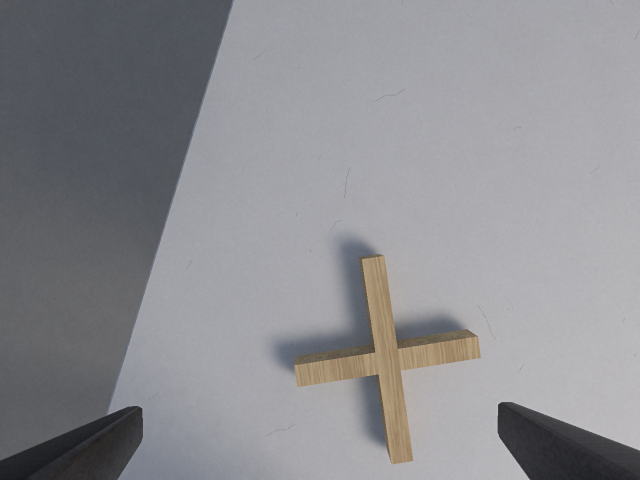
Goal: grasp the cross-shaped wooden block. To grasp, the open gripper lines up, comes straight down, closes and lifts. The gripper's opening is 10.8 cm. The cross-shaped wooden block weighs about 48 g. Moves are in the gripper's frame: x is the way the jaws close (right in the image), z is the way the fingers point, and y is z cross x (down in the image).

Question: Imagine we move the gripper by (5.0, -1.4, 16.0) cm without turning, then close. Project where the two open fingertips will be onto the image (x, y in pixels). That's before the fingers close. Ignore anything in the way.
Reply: (310, 283) and (449, 283)

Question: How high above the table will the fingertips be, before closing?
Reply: 0.3 cm

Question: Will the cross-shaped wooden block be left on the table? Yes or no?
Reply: No

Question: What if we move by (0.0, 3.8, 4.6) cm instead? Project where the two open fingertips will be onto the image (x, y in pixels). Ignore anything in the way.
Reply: (196, 446) and (439, 443)

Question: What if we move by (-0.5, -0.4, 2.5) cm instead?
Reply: (160, 374) and (448, 371)
